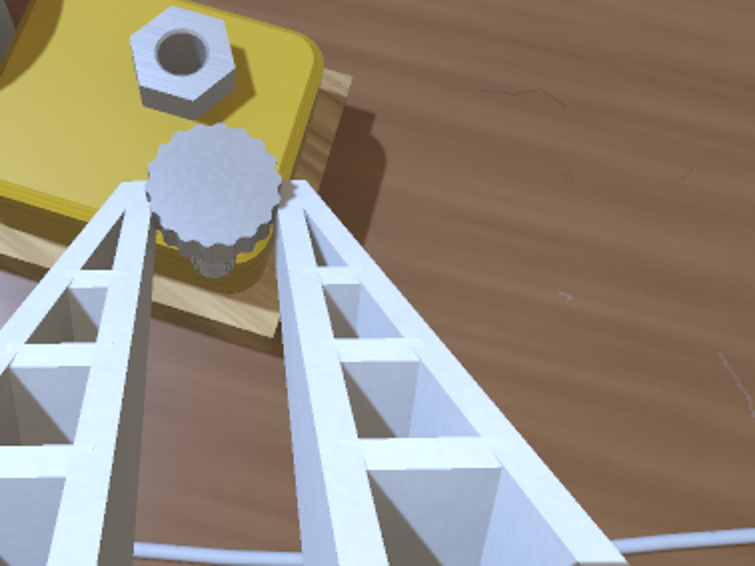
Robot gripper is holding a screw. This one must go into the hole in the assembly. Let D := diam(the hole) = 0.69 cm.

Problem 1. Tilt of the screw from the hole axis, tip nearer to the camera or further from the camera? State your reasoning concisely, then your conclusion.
If it were straight, the screw would be seen about 18° from end-on
It's seen about 20° from end-on
Its upper end leans 20 - 18 = 2° further from the camera, so its tip points nearer to the camera
Final answer: nearer

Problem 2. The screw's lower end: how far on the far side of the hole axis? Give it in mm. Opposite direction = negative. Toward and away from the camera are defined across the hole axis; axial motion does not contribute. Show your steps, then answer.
Tip at [213, 257], hole at [182, 52]
Gap along the axis ≈ 0.3 mm
Pushed straight in, it lands at [213, 257]
Its miss has a component of 206.5 px nearer to the camera
Scale that way ≈ 6.76 px/mm
Offset = 206.5 / 6.76 = 30.5 mm
Final answer: -30.5

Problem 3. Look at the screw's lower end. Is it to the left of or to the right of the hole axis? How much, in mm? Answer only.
right, 2.8 mm

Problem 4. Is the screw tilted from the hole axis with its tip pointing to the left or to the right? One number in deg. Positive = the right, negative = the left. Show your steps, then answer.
Tip at [213, 257]
20 mm back along its center line: [213, 192]
If it were straight, that would be at [212, 199]
The difference has a component of 1.2 px to the right
At about 9.31 px/mm, that's 1.2 / 9.31 = 0.1 mm
Its upper end leans asin(0.1 / 20) = 0° that way
Final answer: 0

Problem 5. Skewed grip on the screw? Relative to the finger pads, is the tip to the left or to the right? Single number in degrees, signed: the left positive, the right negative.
0
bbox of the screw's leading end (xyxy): [191, 236, 235, 278]
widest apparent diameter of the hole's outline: 49 px
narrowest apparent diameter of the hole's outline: 43 px
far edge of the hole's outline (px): [181, 31]
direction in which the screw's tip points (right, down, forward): [-0.04, 0.38, 0.92]
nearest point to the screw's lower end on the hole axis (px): [182, 51]
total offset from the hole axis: 30.7 mm
